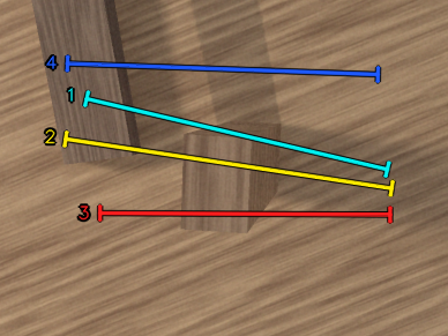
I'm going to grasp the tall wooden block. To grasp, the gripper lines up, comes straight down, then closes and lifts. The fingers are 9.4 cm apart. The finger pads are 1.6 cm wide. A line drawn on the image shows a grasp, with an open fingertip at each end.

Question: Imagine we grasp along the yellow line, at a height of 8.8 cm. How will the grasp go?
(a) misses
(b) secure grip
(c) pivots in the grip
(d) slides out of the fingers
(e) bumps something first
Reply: b
